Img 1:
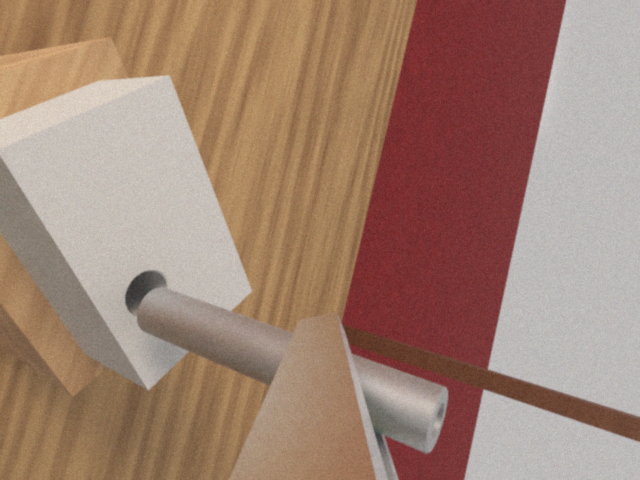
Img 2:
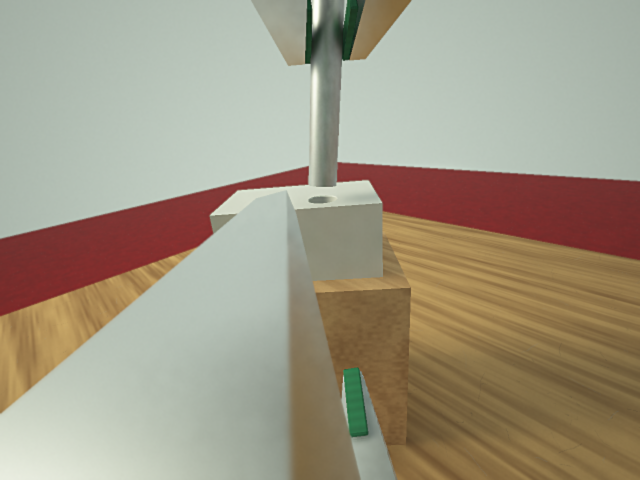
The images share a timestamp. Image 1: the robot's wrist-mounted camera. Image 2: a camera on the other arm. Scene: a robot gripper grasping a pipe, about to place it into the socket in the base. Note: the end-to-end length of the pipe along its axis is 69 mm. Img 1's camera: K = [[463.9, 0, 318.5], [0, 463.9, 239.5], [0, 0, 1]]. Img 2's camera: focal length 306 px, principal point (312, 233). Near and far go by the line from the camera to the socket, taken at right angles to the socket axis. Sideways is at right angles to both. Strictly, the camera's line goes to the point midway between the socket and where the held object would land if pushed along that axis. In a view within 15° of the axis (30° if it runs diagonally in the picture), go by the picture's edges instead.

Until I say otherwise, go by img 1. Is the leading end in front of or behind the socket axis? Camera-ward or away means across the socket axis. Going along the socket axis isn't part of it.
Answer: In front
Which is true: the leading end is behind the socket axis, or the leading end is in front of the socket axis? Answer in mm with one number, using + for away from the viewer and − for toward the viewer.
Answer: -1.1
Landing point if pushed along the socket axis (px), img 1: (140, 303)
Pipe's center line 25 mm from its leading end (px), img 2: (324, 120)
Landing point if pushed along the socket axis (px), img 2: (323, 200)
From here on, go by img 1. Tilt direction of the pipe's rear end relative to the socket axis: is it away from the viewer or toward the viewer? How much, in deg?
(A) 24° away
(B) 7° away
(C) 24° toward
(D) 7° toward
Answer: B
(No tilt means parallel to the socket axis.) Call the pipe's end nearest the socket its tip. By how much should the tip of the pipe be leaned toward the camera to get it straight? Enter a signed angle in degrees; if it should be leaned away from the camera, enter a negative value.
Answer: -7°
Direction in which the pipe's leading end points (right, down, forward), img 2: [-0.02, 0.95, 0.30]
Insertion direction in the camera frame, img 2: [0.09, 0.93, 0.36]
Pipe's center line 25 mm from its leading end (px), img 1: (237, 341)
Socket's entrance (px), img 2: (322, 199)
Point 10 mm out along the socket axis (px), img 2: (320, 175)
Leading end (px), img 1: (156, 310)
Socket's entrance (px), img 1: (148, 294)
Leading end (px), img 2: (322, 185)
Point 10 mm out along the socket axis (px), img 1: (173, 304)
